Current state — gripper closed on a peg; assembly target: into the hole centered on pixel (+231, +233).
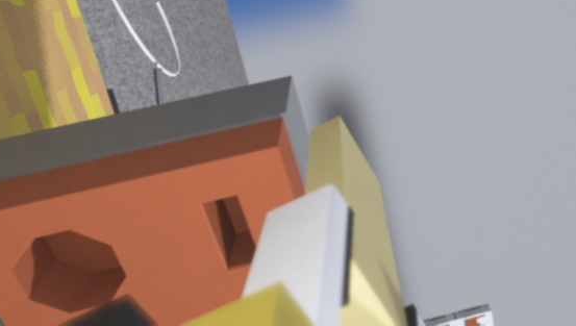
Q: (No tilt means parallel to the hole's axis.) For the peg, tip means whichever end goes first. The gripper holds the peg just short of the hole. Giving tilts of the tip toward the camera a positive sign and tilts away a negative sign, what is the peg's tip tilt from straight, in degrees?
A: -5°

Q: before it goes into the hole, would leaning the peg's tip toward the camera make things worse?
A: no

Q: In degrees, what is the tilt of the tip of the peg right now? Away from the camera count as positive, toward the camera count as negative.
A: +5°

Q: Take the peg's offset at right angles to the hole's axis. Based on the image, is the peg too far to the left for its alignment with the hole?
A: No

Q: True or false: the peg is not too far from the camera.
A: True

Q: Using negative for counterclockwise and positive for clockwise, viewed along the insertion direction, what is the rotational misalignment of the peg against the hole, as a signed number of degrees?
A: -16°

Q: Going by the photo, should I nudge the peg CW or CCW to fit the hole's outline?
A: Nudge it 16° CW.

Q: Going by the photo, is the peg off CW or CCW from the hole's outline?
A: It's off 16° CCW.
